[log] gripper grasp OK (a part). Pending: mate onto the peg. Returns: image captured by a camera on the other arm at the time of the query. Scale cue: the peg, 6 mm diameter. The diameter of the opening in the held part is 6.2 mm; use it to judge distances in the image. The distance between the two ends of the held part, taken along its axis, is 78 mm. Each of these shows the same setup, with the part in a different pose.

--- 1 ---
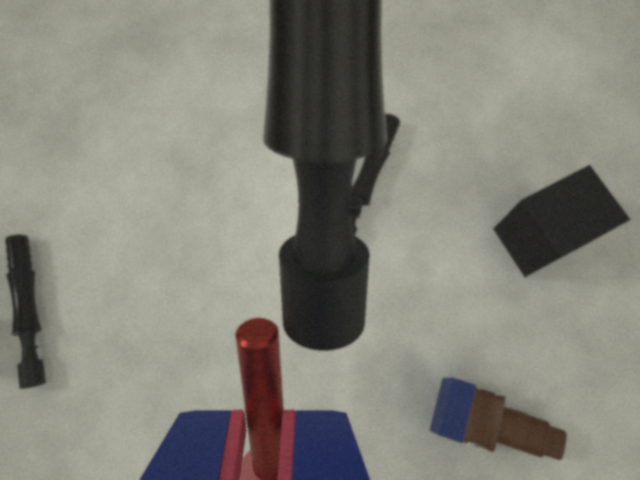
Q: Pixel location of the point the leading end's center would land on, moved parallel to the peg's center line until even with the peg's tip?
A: [323, 328]

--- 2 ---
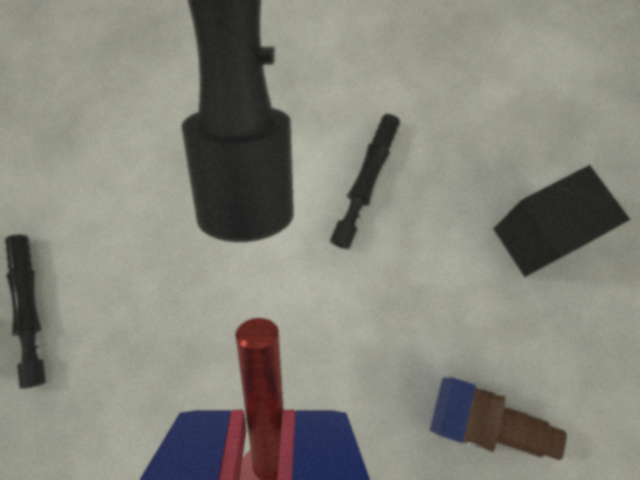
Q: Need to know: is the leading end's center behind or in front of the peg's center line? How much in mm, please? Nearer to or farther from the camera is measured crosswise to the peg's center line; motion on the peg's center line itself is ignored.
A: 0.0 mm
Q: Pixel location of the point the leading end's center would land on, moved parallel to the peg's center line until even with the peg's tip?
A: [256, 330]
